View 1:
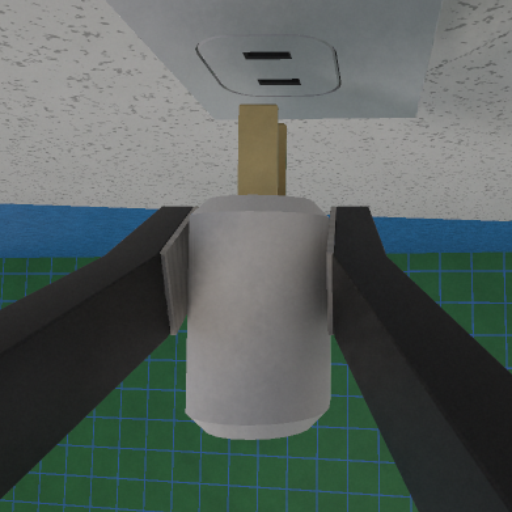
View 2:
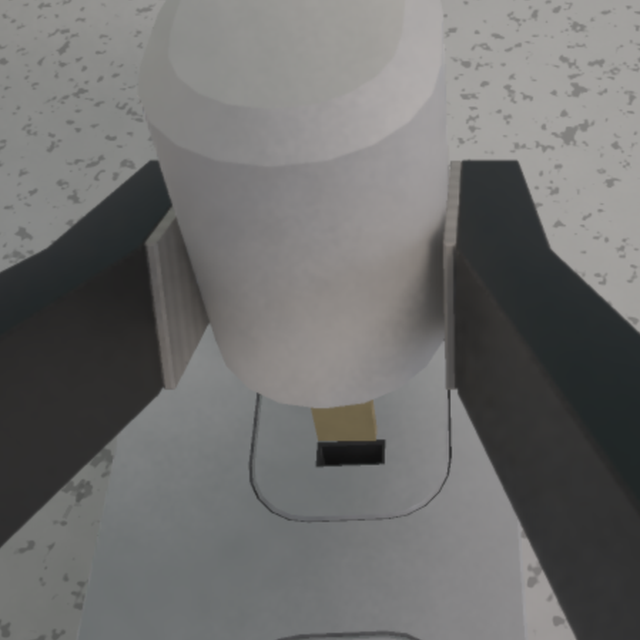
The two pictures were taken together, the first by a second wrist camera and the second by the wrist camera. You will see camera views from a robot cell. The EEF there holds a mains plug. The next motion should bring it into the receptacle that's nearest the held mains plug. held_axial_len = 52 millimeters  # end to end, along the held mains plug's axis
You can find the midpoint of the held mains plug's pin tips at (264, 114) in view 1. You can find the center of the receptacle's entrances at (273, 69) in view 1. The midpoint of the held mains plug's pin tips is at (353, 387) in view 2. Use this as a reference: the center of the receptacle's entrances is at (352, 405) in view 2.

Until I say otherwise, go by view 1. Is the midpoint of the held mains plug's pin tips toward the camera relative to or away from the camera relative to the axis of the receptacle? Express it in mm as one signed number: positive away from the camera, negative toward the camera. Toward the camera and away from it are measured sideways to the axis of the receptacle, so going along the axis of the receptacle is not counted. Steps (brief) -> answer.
View 1: leading end at (264, 114), receptacle at (273, 69)
View 2: leading end at (353, 387), receptacle at (352, 405)
Let g be the gap along the axis, d the offset away from view 1's camera, and s the offset to the right in view 1
s ≈ -1.5 mm
In view 1 it looks 7.7 mm out along the axis: 0.93 g + 0.36 d = 7.7
In view 2 it looks 2.0 mm out along the axis: 0.51 g + 0.8 d + 0.32 s = 2.0
Solving: g = 9.4 mm, d = -2.9 mm
Final answer: -2.9
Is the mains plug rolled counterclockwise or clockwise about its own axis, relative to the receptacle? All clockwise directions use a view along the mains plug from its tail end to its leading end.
Clockwise
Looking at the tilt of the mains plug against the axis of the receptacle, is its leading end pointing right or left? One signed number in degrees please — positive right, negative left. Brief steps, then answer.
Leading end at (264, 114)
50 mm back along its center line: (261, 406)
If it were straight, that would be at (259, 408)
The difference has a component of 1.9 px right
At about 6.05 px/mm, that's 1.9 / 6.05 = 0.3 mm
Its tail end leans asin(0.3 / 50) = 0° that way
Final answer: 0
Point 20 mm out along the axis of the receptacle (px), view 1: (272, 178)
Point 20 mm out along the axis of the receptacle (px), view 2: (335, 310)
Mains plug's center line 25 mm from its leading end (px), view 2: (329, 242)
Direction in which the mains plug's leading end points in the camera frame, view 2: [0.00, 0.68, 0.73]
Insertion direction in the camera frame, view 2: [0.00, 0.65, 0.76]
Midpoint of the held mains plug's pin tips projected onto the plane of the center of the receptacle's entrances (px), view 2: (360, 427)
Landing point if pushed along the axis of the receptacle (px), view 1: (265, 63)
